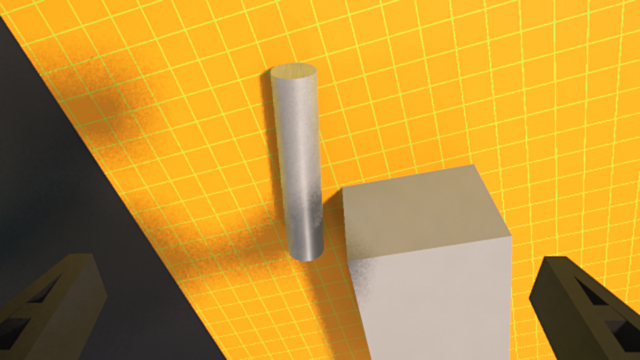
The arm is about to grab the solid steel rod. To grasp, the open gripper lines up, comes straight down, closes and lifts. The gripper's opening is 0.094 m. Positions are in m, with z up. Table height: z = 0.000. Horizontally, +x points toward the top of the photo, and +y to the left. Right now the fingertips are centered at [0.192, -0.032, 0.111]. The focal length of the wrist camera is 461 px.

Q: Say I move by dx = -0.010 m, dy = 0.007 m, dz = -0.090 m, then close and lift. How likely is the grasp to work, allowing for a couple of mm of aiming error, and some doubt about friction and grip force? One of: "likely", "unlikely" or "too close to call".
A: unlikely

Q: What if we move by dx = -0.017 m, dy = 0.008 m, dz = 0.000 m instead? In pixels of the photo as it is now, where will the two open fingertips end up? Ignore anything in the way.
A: [86, 326] and [483, 328]

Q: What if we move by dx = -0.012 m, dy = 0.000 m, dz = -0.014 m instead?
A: [133, 269] and [502, 271]

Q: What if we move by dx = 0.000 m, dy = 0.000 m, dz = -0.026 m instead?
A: [139, 203] and [497, 204]
